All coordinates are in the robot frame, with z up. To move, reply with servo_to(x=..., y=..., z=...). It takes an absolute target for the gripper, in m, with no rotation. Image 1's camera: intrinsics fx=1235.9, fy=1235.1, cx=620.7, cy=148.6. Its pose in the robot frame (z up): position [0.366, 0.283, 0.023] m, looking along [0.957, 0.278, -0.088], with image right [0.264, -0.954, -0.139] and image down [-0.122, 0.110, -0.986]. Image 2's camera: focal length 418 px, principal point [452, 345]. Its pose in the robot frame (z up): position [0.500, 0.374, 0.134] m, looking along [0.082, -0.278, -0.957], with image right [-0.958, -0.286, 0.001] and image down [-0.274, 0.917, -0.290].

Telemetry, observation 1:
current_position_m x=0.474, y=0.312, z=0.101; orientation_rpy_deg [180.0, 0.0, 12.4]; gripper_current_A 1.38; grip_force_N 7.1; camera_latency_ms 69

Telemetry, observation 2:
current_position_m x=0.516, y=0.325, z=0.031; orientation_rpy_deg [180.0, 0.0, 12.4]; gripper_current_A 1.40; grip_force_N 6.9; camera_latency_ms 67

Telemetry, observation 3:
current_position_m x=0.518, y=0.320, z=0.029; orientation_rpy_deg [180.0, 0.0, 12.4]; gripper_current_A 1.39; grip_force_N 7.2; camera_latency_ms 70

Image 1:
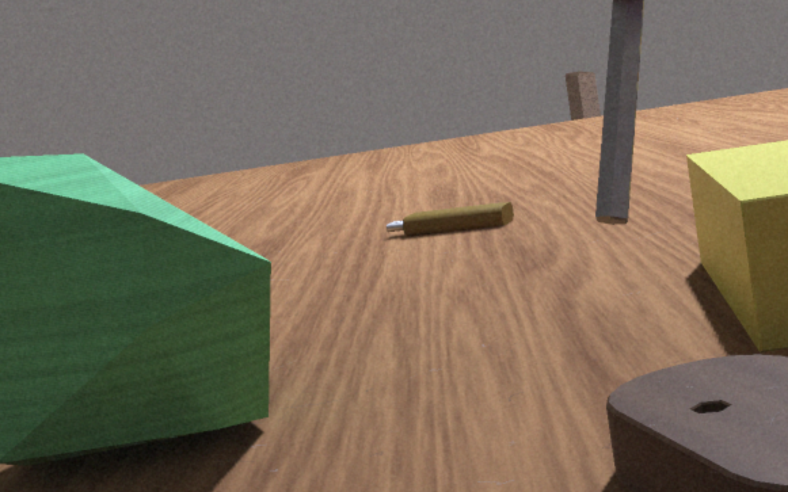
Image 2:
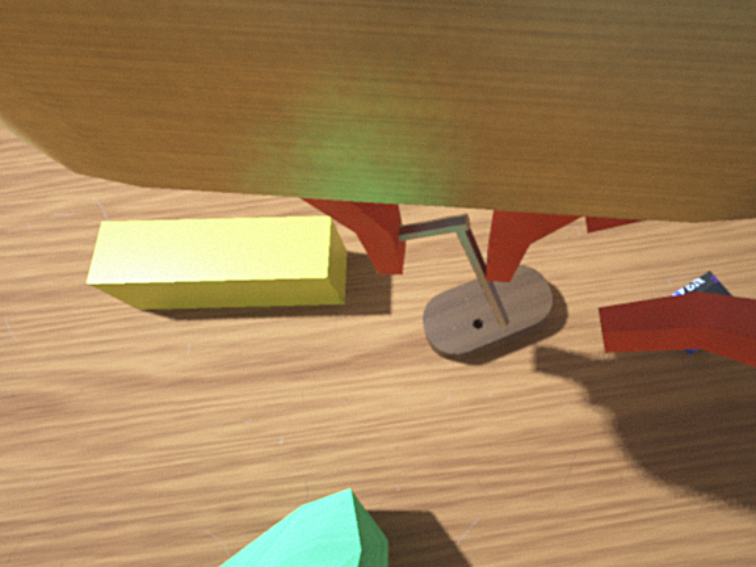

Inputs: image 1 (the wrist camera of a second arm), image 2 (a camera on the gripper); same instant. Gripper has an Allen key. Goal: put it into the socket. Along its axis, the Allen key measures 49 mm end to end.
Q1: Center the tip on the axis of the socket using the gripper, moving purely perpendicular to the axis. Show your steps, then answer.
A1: Now at x=0.518, y=0.320, z=0.029
Move by x=0.009, y=-0.006, z=0.000
x: 0.518 + 0.009 = 0.527
y: 0.320 - 0.006 = 0.314
z: 0.029 + 0.000 = 0.029
So: servo_to(x=0.527, y=0.314, z=0.029)
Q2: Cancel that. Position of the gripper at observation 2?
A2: x=0.516, y=0.325, z=0.031
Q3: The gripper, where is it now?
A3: x=0.518, y=0.320, z=0.029
